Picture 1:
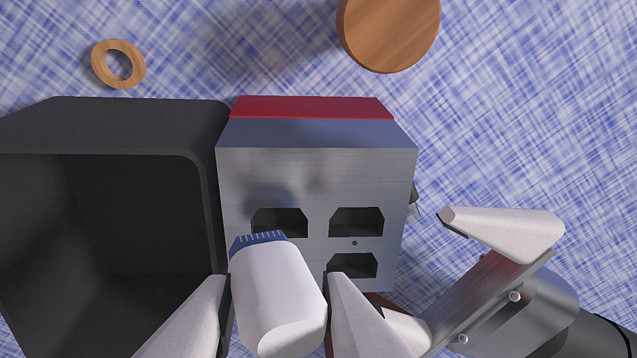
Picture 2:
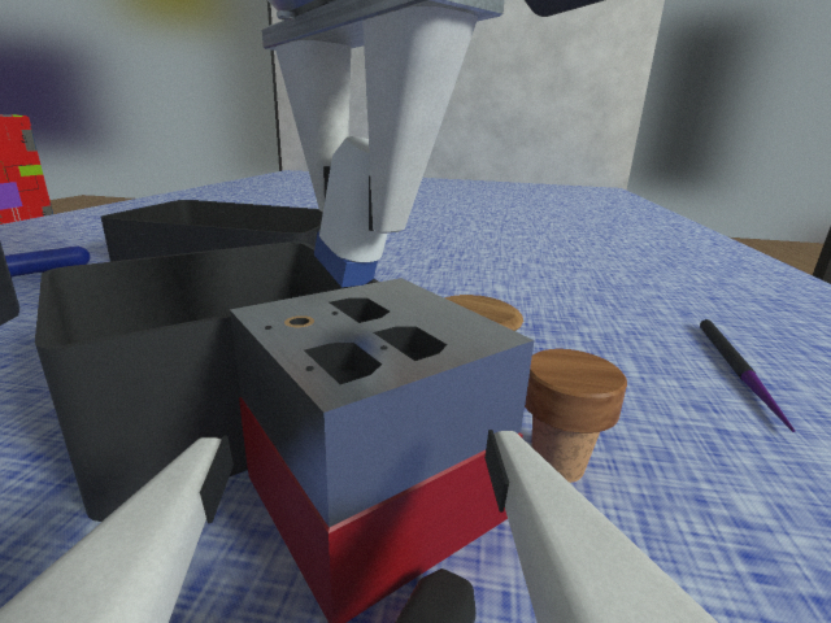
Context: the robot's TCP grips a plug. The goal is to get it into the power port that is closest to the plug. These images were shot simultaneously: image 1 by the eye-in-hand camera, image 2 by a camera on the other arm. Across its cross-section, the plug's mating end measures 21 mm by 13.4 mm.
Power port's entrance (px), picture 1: (279, 223)
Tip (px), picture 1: (259, 249)
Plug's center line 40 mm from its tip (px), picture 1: (291, 339)
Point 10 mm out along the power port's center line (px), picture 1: (278, 240)
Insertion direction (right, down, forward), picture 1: [-0.07, -0.47, 0.88]
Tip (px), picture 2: (345, 269)
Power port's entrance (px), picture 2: (361, 308)
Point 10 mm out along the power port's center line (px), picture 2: (360, 279)
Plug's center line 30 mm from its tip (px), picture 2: (363, 182)
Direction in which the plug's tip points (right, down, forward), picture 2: [-0.26, 0.82, 0.51]
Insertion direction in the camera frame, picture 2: [-0.04, 0.93, 0.37]
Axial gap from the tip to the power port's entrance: 12 mm
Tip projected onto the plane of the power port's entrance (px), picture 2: (346, 303)
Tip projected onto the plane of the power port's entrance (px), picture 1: (262, 228)
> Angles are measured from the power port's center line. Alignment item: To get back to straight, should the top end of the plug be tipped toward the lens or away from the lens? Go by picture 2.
The top end should be tipped 11.5° away from the lens.
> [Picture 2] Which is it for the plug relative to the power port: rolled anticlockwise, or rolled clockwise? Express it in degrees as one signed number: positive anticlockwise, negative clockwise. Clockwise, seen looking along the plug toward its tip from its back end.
-0.2
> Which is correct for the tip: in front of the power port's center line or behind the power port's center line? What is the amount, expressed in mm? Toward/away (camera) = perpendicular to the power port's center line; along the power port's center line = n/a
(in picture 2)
Behind, 5 mm
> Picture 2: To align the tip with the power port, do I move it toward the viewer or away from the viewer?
Toward
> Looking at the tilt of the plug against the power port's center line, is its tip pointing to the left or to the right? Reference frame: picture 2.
Left
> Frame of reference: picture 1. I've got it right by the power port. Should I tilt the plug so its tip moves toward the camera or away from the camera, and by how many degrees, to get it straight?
Tip toward the camera, 6.3°
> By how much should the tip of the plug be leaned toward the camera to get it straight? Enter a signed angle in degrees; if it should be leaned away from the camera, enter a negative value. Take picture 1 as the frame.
6.3°
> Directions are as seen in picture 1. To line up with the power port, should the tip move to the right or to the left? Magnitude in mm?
Right, 6 mm
